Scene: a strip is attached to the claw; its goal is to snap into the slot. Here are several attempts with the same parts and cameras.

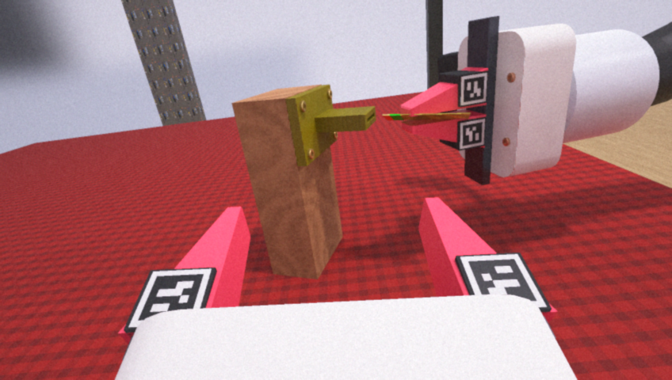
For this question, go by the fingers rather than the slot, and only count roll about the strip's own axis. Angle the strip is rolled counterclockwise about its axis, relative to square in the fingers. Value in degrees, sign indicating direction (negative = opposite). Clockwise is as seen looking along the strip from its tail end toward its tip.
-22
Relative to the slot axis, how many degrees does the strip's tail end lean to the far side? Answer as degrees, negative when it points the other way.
+1
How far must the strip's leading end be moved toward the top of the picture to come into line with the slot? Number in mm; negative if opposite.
+0.4
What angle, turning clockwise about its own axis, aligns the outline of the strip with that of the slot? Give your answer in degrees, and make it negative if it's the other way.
-22
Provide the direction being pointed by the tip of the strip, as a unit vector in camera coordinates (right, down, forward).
[-0.94, -0.05, 0.32]

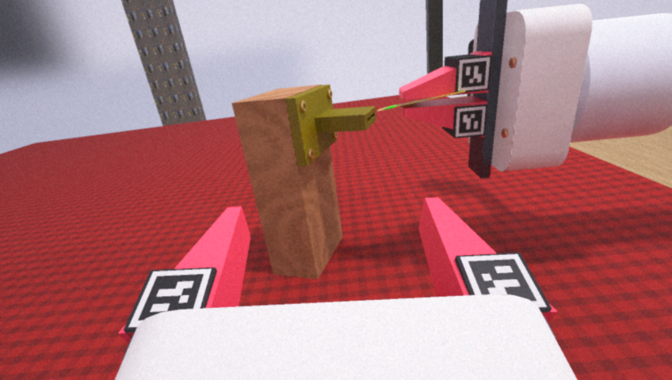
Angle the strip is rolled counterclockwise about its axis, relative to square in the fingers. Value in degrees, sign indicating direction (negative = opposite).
-6
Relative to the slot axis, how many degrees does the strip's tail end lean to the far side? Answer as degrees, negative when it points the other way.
-5
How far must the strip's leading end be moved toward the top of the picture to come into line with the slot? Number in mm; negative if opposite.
-4.5
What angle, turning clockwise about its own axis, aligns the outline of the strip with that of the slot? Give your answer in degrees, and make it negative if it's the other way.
-7
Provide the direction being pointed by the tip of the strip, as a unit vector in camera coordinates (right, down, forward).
[-0.89, 0.10, 0.45]

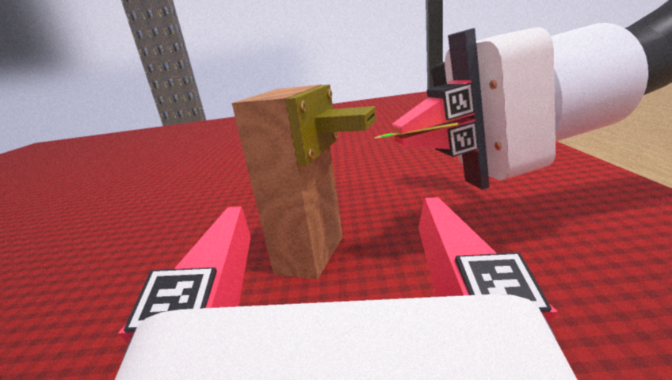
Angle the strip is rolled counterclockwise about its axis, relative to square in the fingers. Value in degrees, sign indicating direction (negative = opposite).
-11
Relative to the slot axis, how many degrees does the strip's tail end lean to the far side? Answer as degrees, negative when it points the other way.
-3
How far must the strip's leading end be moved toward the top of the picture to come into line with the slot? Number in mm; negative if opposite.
+11.4
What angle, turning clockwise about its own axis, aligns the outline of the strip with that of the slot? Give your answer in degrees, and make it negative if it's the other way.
-11
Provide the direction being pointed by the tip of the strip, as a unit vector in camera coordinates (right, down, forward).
[-0.91, 0.08, 0.42]

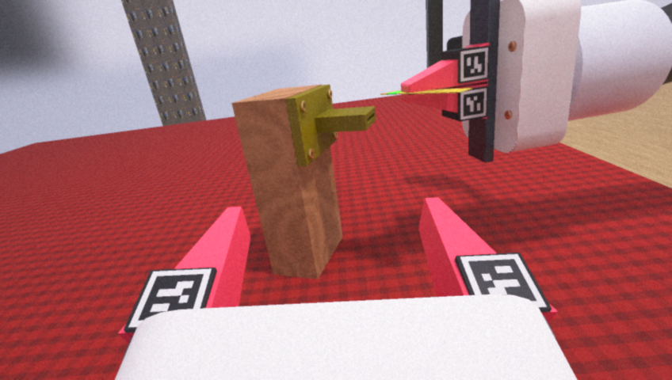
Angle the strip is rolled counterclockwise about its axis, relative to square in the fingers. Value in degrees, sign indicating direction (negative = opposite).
-3
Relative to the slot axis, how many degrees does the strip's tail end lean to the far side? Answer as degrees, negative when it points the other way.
-21
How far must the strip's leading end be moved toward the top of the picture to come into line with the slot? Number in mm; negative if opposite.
-13.7
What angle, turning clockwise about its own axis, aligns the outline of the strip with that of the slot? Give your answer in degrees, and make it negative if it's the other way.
-3
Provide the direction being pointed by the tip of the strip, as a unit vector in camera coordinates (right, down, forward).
[-0.76, -0.16, 0.63]

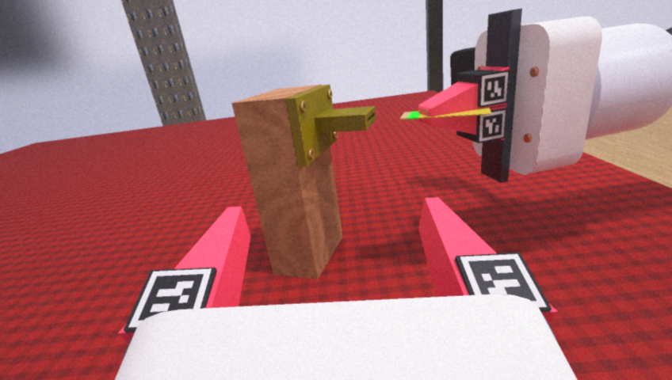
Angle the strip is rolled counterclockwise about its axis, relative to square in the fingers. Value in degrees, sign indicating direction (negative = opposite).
0
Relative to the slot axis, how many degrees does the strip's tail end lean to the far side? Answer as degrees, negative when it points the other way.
0
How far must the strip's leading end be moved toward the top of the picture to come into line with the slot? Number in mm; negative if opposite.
0.0
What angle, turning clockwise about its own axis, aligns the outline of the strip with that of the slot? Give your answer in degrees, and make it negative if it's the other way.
0
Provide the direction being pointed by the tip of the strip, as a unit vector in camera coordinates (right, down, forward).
[-0.94, -0.02, 0.35]

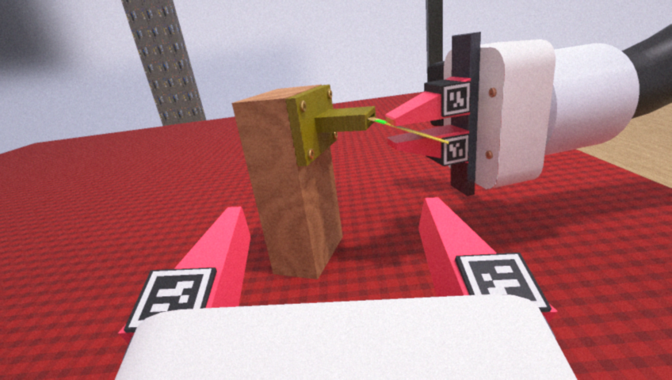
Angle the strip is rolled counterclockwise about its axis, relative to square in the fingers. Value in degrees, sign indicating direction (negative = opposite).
-13
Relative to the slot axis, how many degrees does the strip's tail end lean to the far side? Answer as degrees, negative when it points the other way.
+2
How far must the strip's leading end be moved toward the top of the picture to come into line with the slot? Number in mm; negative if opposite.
+0.3
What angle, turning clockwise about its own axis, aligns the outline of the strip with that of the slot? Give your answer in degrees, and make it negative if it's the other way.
-12
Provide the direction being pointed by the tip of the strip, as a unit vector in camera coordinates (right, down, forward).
[-0.91, -0.34, 0.23]
